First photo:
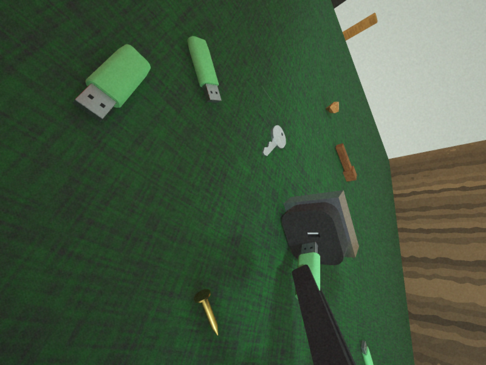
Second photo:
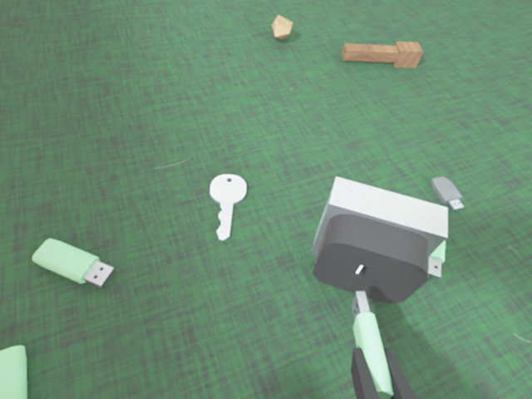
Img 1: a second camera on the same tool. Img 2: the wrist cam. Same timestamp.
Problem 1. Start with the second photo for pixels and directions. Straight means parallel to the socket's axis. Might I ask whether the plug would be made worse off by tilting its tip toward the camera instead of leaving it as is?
No
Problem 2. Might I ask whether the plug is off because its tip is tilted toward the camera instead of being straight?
No
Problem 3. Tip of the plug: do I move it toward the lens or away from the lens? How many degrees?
Toward the lens, 9°
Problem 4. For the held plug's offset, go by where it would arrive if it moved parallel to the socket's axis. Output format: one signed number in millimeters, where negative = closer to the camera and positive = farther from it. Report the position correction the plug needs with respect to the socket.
3.0
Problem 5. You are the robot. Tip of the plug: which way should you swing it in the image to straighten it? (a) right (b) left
a
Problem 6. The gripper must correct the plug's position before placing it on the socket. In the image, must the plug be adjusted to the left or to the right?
To the left
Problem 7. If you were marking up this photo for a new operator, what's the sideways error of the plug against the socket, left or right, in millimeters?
Right, 0.8 mm
